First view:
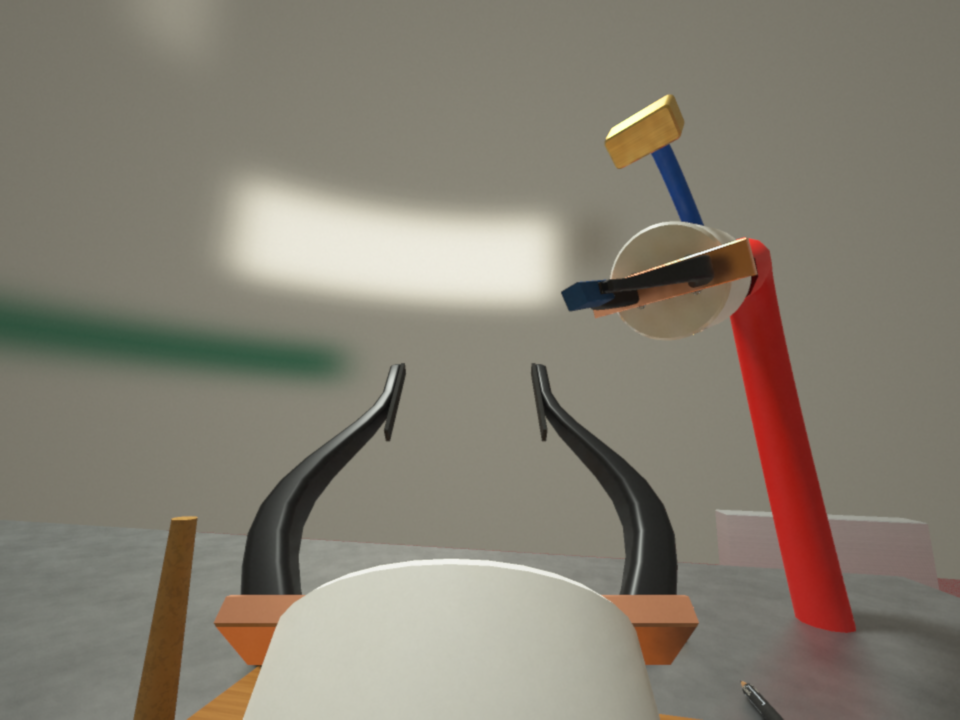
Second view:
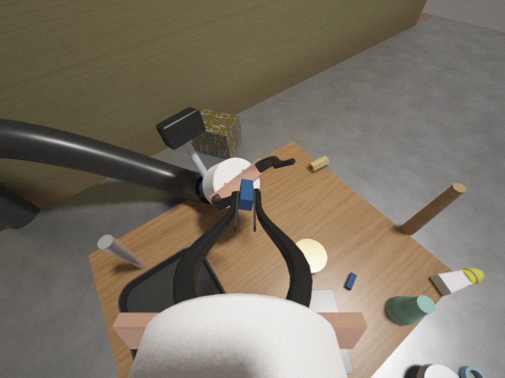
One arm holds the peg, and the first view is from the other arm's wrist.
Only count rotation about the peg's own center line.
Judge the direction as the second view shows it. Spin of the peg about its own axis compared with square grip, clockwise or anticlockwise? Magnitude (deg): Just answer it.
11° clockwise
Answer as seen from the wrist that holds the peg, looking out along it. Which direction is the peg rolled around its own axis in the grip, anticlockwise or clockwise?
Clockwise
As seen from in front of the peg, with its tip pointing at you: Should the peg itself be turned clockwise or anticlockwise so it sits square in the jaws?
Clockwise
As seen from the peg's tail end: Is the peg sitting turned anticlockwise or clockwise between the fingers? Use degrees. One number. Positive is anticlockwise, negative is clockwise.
-11
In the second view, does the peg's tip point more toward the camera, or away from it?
Away
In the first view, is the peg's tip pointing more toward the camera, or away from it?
Toward
